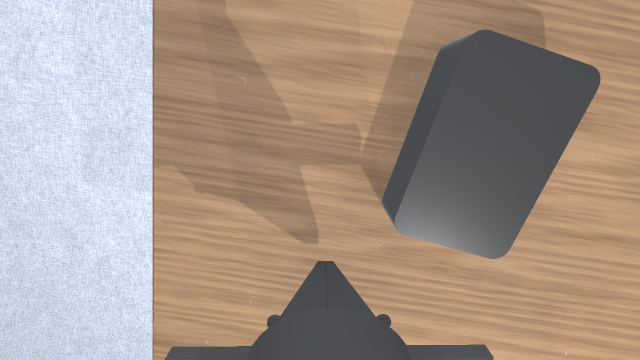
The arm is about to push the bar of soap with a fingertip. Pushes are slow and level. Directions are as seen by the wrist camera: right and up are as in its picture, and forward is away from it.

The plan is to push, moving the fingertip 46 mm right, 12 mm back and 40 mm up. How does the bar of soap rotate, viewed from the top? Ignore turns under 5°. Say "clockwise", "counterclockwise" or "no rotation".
no rotation

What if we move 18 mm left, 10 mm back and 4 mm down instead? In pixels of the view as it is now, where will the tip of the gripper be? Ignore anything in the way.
[291, 280]

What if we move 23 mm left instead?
[283, 267]
